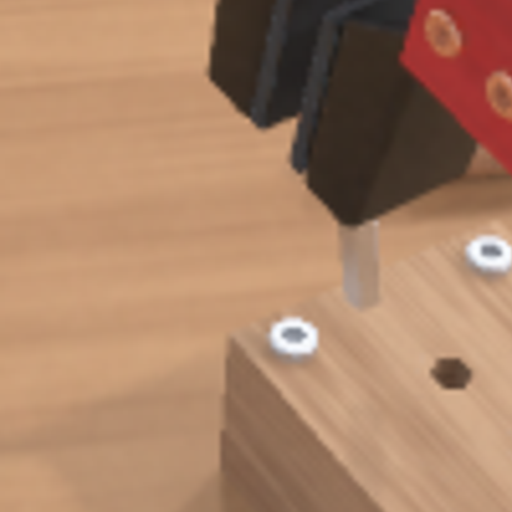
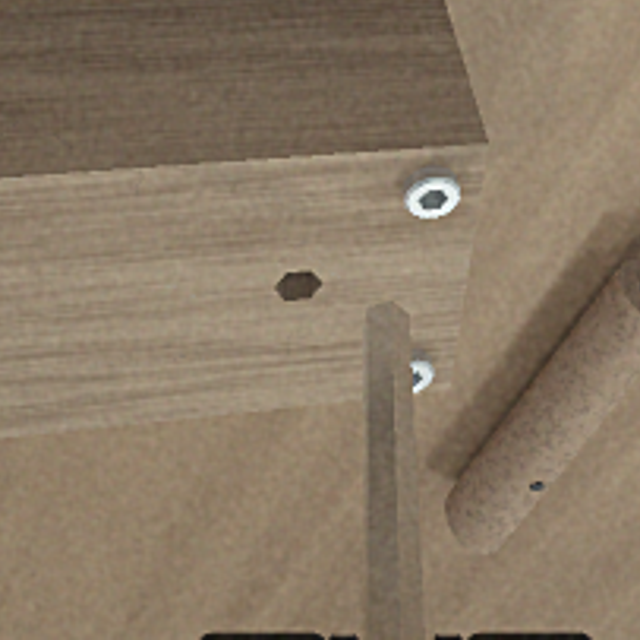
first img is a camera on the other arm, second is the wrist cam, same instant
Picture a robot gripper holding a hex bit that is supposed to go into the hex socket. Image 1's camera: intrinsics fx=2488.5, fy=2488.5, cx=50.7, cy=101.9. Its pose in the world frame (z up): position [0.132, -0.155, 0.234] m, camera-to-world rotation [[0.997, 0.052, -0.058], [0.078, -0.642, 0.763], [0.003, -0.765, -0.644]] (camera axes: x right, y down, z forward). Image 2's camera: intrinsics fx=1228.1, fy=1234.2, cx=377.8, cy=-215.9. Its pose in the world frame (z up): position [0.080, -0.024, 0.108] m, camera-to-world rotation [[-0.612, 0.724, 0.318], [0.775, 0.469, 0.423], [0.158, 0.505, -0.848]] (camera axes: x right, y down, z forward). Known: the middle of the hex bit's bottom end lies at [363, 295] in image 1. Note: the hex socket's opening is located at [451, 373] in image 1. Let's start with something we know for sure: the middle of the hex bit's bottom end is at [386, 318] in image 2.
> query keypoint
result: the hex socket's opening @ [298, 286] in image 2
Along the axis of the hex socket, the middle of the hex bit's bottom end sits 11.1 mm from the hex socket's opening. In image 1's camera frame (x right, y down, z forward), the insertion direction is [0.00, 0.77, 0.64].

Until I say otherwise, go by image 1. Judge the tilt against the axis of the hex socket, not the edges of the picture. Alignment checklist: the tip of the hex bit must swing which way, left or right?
left
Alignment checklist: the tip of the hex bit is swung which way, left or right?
right
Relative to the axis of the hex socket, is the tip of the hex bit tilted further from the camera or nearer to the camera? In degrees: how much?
17° further
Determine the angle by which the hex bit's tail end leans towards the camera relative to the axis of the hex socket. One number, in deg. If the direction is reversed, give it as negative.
17
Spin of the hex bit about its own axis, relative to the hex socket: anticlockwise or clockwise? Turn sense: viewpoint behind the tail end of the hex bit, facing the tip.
Anticlockwise
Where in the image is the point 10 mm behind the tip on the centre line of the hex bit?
[360, 250]
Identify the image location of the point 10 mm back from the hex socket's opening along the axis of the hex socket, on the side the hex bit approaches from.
[460, 312]
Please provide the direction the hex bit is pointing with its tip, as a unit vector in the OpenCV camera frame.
[0.14, 0.55, 0.82]
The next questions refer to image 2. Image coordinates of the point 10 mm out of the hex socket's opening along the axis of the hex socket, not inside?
[308, 373]
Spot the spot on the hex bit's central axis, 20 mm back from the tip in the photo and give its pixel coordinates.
[389, 492]
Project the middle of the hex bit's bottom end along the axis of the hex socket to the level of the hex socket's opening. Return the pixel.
[368, 223]
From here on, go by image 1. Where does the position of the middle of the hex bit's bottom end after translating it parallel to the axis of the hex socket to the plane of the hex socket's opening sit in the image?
[355, 363]
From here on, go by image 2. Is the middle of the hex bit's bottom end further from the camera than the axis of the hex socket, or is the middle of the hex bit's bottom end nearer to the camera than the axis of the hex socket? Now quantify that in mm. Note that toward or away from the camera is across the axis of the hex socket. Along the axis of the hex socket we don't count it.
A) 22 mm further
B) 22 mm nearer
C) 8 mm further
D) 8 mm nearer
D
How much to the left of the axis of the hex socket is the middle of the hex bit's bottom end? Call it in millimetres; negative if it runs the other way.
-8
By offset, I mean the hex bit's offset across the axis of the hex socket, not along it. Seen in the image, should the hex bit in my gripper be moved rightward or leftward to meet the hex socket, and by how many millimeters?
Leftward, 8 mm
